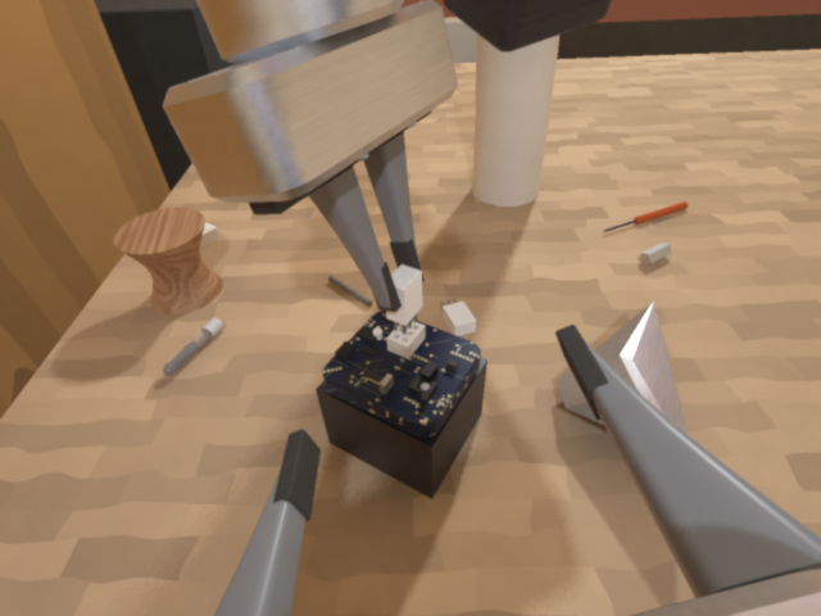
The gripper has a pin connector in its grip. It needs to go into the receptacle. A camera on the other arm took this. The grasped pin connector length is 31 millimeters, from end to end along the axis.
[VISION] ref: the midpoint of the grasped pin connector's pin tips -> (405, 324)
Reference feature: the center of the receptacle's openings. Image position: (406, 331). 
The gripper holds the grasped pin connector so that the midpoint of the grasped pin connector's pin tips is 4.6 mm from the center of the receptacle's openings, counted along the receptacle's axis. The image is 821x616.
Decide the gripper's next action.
It's lined up and straight, so push it straight in.
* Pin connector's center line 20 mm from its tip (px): (403, 294)
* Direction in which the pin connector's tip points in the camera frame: [0.04, 0.75, 0.66]
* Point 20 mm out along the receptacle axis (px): (404, 301)
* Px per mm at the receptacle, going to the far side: 1.4
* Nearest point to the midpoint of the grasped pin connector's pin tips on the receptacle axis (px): (405, 324)
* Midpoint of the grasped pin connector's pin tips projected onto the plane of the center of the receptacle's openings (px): (405, 331)
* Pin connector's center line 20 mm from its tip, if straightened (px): (403, 294)
